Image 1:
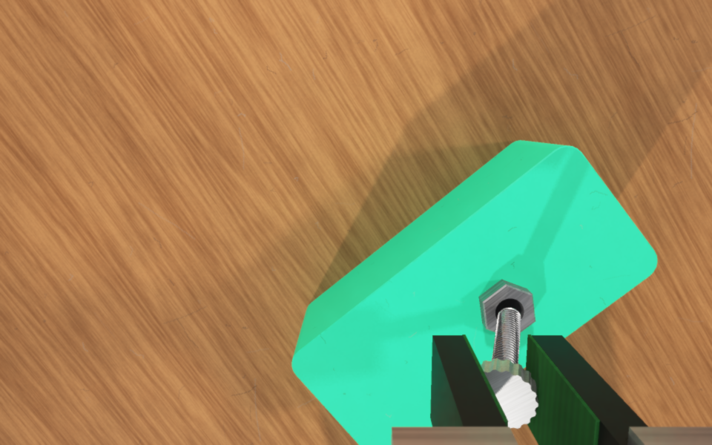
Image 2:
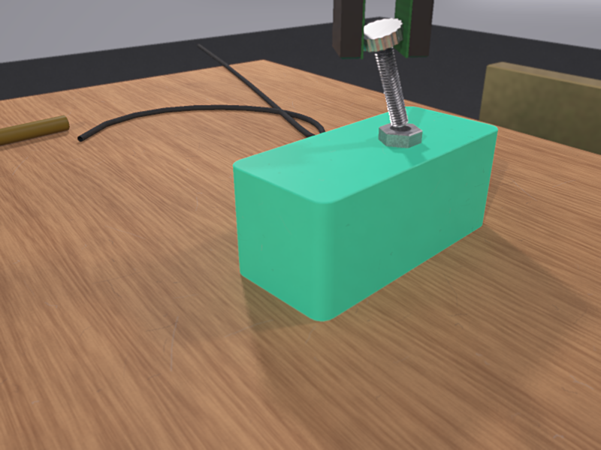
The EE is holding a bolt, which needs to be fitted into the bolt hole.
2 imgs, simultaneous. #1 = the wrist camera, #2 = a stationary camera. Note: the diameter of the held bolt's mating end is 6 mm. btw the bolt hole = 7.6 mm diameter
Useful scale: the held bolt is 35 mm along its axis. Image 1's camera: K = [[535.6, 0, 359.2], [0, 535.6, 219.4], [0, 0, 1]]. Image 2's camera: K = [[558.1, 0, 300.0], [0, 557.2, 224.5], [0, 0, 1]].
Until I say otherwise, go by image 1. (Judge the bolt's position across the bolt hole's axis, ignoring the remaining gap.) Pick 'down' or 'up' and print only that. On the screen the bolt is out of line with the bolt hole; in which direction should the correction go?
up
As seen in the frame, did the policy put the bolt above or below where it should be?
Below
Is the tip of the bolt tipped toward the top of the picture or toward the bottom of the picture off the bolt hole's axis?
Up
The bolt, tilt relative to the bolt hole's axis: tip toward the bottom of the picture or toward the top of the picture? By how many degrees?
Up, 9°
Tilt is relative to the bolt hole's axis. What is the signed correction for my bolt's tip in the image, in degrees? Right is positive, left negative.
-18°
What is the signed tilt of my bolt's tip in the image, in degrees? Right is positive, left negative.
18°
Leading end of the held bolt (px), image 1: [509, 317]
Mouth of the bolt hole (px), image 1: [509, 312]
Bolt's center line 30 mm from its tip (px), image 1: [502, 386]
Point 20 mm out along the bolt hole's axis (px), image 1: [533, 342]
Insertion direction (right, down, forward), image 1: [0.00, -0.18, 0.98]
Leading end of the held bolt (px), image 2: [400, 123]
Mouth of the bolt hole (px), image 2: [400, 128]
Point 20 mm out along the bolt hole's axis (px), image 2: [405, 70]
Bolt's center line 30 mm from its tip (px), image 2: [382, 42]
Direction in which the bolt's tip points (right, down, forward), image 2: [0.30, 0.75, 0.60]
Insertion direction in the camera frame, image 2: [0.01, 0.88, 0.47]
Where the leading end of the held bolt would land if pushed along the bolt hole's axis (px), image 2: [399, 128]
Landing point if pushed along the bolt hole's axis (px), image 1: [507, 314]
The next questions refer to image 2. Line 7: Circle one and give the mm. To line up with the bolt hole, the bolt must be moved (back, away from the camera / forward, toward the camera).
Back, away from the camera, 0.7 mm
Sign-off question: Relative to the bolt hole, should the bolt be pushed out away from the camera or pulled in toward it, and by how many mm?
Out away from the camera, 0.7 mm
